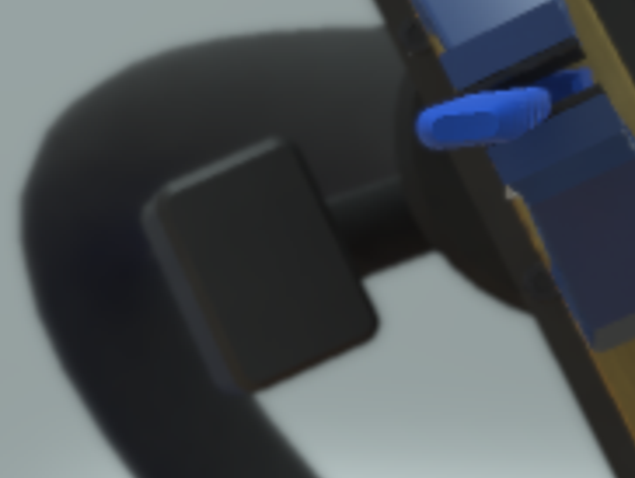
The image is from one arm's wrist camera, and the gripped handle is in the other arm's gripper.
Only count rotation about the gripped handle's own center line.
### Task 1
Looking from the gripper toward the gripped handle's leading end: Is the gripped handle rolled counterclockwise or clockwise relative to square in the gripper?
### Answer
counterclockwise
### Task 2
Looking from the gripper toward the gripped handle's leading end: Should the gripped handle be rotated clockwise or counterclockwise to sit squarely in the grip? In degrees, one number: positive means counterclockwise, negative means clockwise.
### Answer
-19
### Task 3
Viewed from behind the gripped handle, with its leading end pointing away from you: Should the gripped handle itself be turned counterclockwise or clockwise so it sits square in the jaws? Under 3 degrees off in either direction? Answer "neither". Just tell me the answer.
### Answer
clockwise
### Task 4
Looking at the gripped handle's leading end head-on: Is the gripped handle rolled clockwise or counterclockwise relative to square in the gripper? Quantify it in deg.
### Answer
clockwise, 19 degrees
